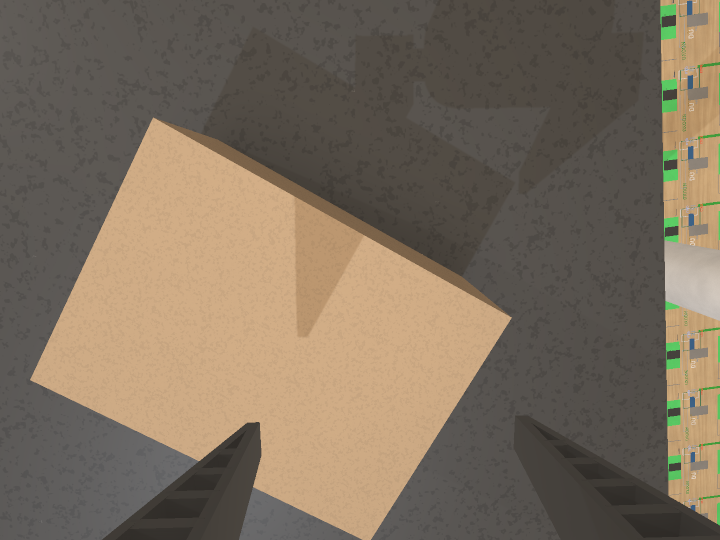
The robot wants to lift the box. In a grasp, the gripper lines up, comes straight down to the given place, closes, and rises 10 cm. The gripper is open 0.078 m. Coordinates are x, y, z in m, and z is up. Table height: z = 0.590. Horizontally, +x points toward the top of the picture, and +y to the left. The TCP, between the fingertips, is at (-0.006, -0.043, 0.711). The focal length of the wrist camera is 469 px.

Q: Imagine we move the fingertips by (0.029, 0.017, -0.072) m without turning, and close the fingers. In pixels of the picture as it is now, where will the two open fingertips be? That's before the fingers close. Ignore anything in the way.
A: (251, 293) and (425, 290)

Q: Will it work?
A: No.
